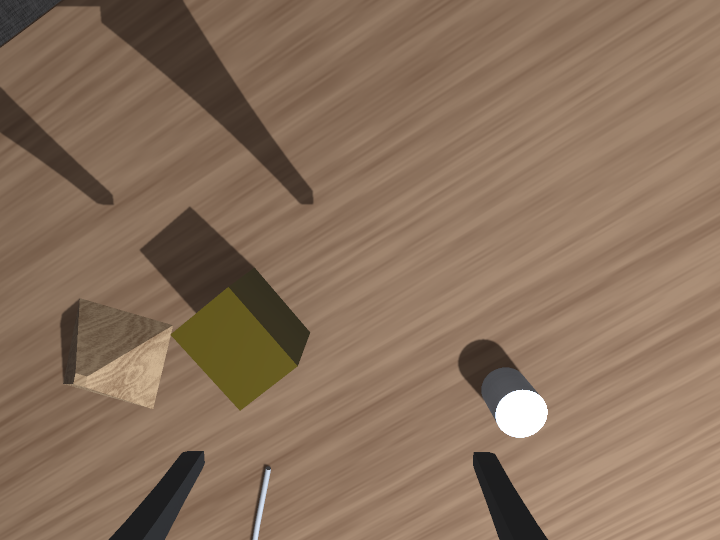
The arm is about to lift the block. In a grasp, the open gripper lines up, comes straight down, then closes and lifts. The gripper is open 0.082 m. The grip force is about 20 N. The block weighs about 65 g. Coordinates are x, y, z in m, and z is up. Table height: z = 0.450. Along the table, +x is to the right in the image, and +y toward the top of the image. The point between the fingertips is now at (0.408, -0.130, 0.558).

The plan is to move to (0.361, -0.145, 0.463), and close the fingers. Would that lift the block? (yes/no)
no

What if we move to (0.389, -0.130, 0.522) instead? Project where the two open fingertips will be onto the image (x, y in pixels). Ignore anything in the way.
(186, 401) and (399, 402)

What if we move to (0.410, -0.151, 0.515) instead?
(248, 441) and (449, 442)

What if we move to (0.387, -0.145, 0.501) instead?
(203, 411) and (391, 411)

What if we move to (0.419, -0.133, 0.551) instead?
(245, 451) and (501, 452)

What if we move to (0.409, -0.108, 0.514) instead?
(242, 338) and (451, 338)

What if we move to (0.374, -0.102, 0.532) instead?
(128, 339) and (361, 339)

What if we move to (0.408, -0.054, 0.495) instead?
(246, 199) and (445, 198)
